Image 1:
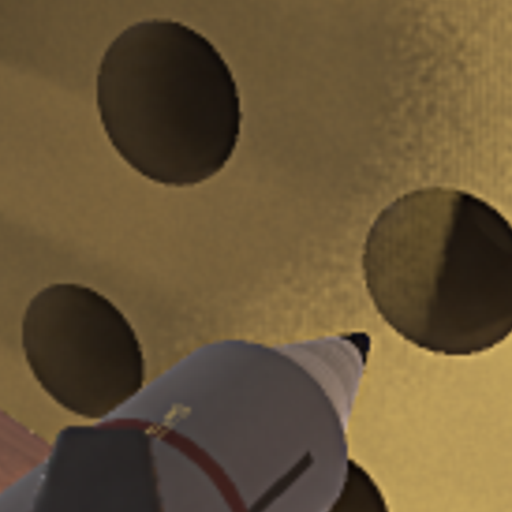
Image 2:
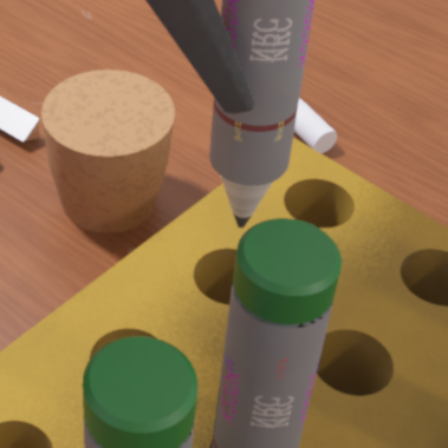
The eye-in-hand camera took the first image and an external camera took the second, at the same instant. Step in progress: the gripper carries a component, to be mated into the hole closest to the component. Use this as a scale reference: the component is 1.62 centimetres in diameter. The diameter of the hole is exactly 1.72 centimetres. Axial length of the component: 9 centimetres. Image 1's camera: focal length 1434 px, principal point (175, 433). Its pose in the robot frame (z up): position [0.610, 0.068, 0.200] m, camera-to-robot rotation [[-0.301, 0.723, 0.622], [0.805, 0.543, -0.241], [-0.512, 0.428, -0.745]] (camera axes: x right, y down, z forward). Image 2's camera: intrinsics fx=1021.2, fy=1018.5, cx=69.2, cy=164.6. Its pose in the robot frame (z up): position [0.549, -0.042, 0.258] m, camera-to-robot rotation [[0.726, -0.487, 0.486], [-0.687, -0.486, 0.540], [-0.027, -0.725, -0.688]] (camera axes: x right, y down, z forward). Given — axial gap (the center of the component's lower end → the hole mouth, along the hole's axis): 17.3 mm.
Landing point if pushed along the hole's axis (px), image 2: (234, 276)
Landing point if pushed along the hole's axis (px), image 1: (436, 273)

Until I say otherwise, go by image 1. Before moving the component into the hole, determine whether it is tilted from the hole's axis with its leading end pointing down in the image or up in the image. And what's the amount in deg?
Down, 1°

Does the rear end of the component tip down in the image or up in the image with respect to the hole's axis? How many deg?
Up, 1°
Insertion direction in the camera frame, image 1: [0.51, -0.43, 0.75]
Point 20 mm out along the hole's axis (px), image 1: (358, 353)
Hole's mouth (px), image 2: (230, 276)
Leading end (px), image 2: (241, 225)
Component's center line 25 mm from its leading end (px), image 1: (225, 461)
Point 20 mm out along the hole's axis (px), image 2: (238, 216)
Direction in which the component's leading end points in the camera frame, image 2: [0.04, 0.71, 0.70]
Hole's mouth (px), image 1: (444, 273)
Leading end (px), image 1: (362, 340)
